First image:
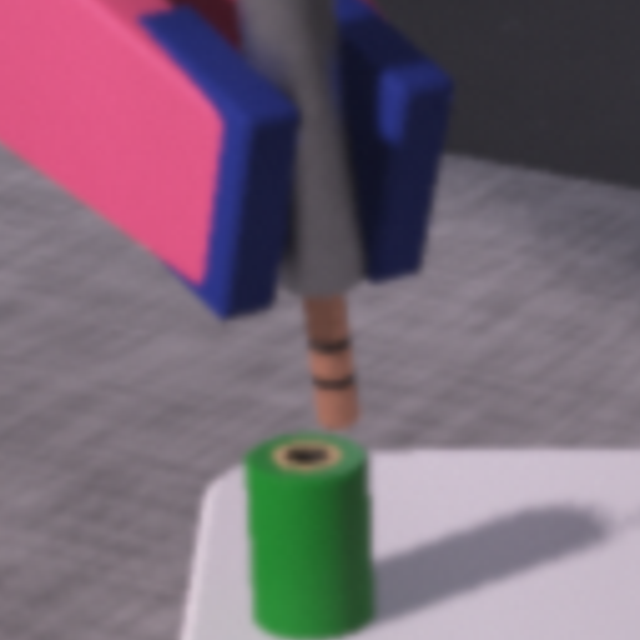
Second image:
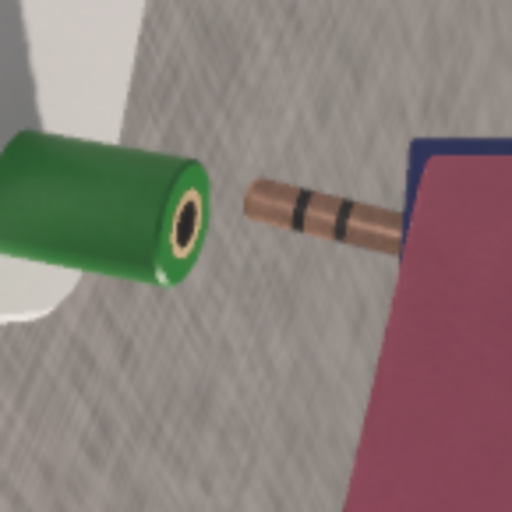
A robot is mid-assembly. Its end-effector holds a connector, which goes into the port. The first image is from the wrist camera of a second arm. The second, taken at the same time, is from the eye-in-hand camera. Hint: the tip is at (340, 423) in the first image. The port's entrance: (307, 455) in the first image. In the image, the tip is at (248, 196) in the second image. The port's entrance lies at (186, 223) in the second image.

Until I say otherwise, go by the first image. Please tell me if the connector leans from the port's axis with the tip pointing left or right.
right
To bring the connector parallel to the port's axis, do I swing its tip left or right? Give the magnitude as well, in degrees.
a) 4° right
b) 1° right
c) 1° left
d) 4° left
d
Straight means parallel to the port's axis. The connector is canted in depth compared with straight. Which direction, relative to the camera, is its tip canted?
Away from the camera
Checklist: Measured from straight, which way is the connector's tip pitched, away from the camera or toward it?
The tip is pitched 9° away from the camera.
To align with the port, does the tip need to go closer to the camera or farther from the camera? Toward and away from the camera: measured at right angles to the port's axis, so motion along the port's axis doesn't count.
farther
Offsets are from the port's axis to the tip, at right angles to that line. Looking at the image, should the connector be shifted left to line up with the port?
Yes
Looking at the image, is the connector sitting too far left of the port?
No
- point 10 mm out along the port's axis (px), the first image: (302, 344)
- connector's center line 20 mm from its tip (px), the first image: (312, 208)
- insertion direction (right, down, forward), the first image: [-0.05, 0.88, 0.48]
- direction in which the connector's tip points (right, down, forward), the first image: [0.00, 0.79, 0.61]
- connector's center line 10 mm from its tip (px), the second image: (366, 226)
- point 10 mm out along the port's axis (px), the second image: (302, 245)
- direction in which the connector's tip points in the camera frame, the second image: [-0.97, -0.22, 0.11]
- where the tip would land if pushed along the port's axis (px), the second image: (203, 188)
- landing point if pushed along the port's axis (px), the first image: (341, 466)
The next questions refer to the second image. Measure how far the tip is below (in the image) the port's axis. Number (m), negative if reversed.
-0.003
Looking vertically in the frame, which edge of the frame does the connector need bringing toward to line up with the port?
The bottom edge
